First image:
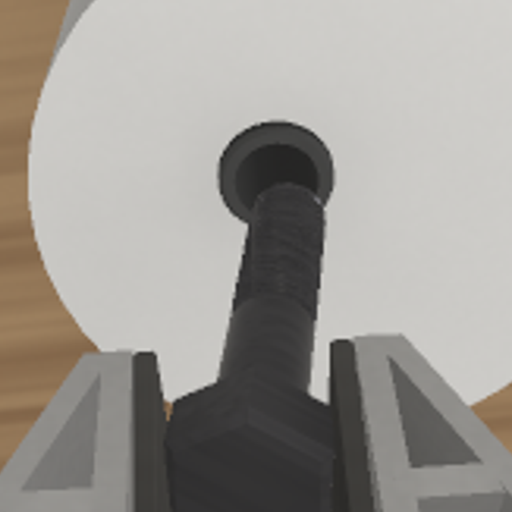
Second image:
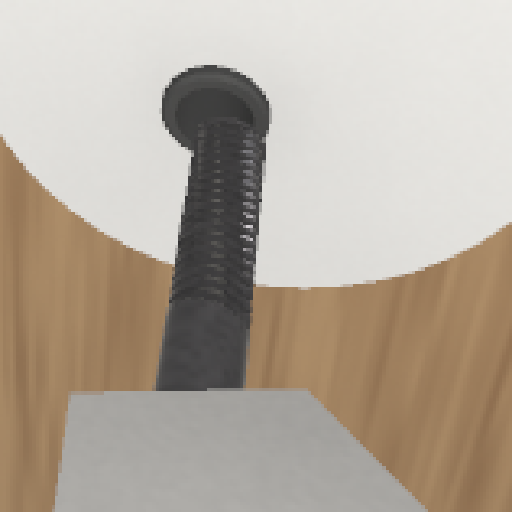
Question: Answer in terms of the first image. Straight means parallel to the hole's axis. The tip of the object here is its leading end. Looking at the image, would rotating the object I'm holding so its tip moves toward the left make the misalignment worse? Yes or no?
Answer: No

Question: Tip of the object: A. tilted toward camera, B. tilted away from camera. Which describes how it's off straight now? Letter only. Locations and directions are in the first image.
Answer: B

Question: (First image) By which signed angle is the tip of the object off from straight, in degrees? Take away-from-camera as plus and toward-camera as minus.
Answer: +2.1°

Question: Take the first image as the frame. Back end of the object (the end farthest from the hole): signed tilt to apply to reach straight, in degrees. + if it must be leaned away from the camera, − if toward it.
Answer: 2.1°

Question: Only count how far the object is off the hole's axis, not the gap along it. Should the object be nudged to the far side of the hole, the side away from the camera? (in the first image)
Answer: No

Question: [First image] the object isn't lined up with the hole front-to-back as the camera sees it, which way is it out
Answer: back, away from the camera

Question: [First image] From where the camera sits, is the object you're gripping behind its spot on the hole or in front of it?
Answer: Behind
